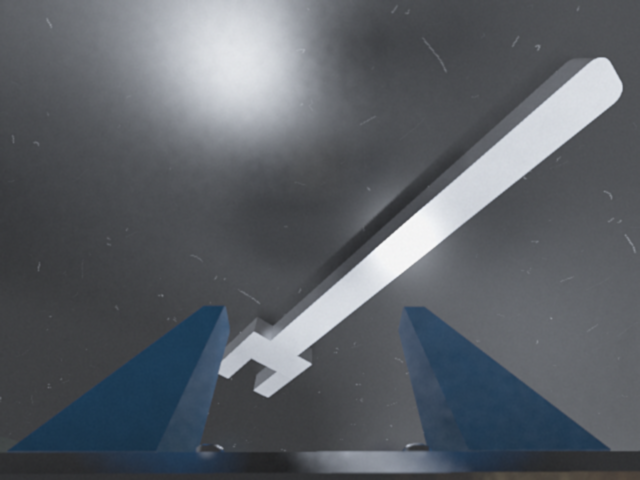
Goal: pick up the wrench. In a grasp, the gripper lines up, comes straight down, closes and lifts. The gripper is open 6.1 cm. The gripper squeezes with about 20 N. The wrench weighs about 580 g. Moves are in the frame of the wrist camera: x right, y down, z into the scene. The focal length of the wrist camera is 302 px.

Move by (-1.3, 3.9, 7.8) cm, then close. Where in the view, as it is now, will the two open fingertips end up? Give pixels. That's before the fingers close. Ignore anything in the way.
(246, 348) and (345, 348)

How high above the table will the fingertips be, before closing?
1.6 cm

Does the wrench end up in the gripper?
No.

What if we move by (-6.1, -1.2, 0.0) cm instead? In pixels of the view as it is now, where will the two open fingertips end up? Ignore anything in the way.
(54, 284) and (228, 285)

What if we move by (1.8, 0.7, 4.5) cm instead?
(291, 307) and (412, 308)
